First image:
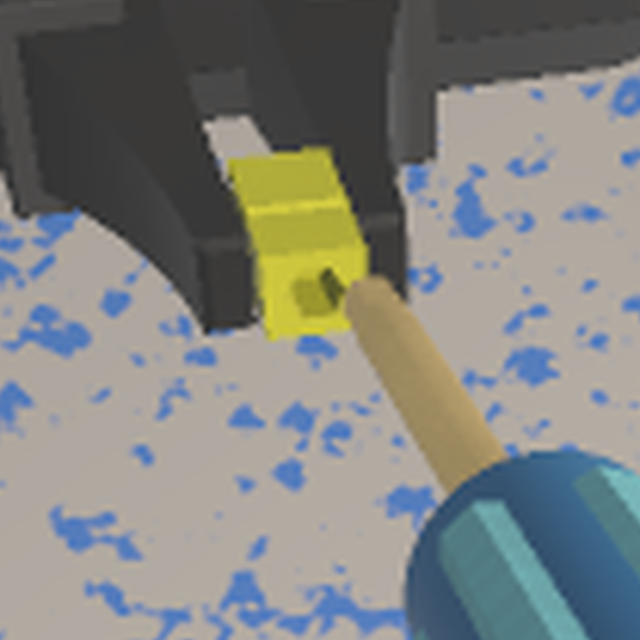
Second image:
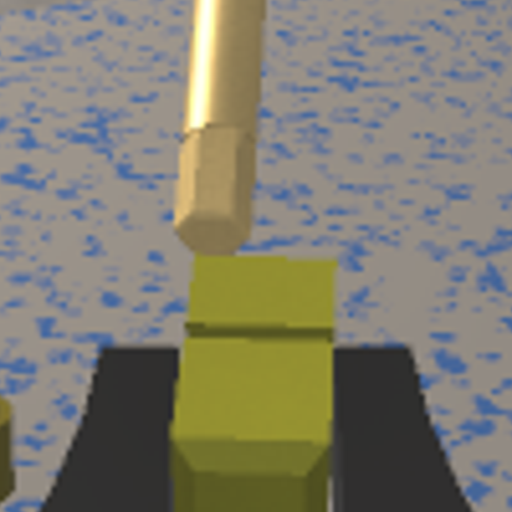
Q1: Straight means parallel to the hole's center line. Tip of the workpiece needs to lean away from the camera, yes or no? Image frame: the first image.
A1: No
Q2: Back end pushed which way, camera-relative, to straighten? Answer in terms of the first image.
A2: Away from the camera.
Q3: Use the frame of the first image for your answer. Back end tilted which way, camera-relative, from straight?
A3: Toward the camera.
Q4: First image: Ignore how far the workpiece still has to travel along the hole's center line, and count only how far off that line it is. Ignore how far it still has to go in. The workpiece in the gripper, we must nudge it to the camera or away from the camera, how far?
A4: Away from the camera, 1.1 mm.
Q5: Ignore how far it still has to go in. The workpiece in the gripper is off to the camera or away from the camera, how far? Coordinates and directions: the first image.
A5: To the camera, 1.1 mm.
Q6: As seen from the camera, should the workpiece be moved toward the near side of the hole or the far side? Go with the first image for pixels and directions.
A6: far
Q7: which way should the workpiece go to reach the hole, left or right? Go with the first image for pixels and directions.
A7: left
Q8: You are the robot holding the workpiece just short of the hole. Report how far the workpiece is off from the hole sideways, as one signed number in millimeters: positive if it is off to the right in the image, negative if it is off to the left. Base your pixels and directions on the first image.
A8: +5.2 mm
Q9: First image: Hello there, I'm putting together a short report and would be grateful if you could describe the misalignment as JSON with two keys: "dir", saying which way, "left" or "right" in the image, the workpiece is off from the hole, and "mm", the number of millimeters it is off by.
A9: {"dir": "right", "mm": 5.2}
